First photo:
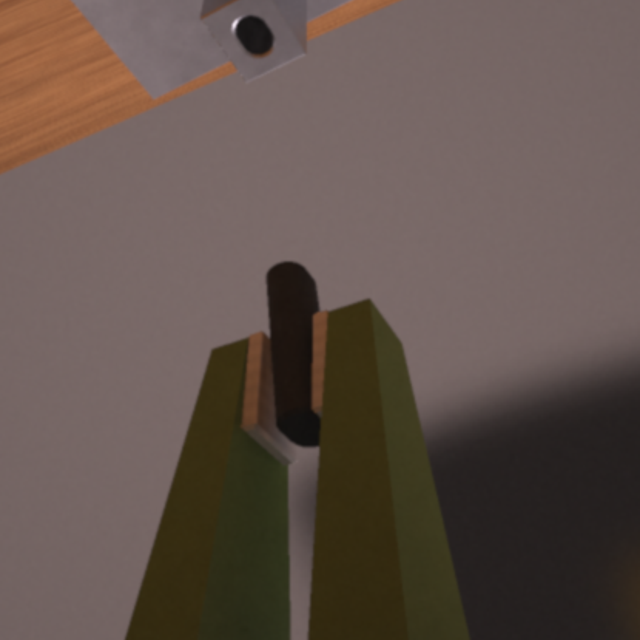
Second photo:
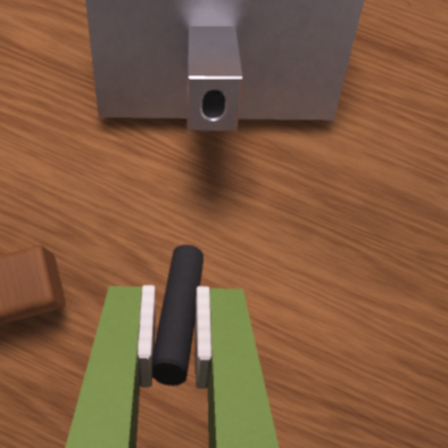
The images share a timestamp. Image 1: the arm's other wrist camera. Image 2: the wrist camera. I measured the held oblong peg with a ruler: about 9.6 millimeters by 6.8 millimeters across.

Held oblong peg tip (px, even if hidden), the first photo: [291, 279]
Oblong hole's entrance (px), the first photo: [254, 37]
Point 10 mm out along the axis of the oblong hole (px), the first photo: [251, 61]
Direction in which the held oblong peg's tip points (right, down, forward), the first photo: [-0.08, -0.69, 0.72]
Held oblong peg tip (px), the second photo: [188, 257]
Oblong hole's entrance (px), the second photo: [213, 105]
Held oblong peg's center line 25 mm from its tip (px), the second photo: [171, 356]
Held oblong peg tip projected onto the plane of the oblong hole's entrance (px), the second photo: [188, 90]
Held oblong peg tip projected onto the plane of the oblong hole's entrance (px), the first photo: [297, 39]
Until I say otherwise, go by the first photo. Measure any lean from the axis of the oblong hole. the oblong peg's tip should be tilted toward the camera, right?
yes
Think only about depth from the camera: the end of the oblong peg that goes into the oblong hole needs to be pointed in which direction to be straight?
Toward the camera
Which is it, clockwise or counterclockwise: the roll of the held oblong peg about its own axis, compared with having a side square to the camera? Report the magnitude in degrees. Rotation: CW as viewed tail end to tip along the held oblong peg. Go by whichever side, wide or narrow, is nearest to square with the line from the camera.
Counterclockwise, 24.9 degrees
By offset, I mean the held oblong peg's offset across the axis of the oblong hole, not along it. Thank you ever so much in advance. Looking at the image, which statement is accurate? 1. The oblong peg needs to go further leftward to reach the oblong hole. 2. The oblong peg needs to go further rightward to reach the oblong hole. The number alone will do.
1
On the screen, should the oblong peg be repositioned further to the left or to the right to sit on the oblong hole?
It should be repositioned further to the left.
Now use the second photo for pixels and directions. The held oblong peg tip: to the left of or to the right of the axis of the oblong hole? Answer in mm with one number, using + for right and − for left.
-7.8
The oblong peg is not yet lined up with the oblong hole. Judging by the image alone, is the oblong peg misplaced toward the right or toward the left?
Toward the left
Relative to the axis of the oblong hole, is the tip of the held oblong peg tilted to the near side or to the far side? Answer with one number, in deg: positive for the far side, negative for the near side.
-1.5
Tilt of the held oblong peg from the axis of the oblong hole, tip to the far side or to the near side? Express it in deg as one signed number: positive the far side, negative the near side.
-1.5
